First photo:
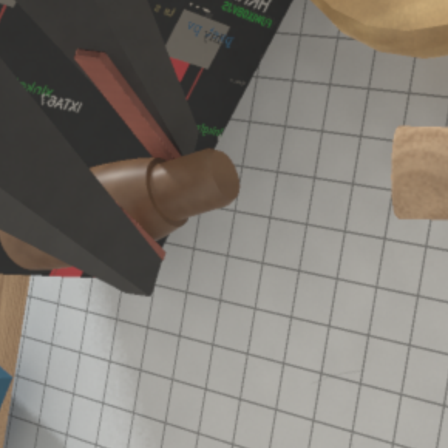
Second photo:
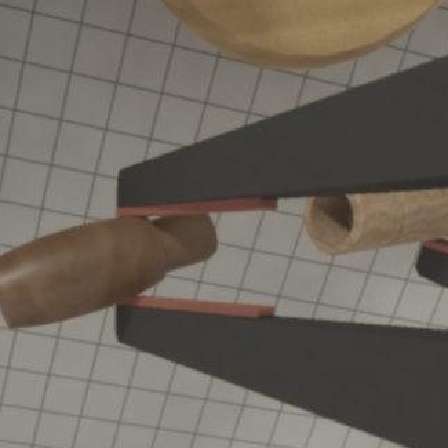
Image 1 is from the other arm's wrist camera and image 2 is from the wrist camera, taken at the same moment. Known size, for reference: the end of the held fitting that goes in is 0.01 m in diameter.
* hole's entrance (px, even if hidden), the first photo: [396, 172]
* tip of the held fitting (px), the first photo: [225, 175]
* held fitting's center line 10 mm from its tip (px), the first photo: [173, 191]
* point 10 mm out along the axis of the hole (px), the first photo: [335, 171]
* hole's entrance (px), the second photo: [331, 217]
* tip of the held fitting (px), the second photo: [207, 231]
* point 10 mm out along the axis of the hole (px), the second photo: [293, 222]
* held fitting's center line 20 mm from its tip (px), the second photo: [105, 263]
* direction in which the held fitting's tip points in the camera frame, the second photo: [0.93, -0.30, 0.19]
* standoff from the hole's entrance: 29 mm
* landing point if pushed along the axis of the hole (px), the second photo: [319, 216]
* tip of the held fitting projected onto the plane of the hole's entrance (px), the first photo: [398, 179]

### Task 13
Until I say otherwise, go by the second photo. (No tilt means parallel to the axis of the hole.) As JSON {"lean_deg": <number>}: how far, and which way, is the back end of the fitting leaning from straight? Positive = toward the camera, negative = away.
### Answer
{"lean_deg": -19}

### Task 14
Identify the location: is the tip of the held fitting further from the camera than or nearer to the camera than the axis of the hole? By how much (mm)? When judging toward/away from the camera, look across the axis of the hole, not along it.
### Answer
3 mm further

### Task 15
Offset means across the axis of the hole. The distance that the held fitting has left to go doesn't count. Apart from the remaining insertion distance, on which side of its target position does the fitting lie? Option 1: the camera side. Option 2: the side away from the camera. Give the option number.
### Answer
2

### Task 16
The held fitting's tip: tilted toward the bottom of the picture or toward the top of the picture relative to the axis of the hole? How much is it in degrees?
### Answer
9° up

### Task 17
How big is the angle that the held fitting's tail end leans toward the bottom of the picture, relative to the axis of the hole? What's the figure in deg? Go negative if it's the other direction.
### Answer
9

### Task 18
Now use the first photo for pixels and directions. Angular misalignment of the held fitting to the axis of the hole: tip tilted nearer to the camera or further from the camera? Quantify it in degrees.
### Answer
12° nearer
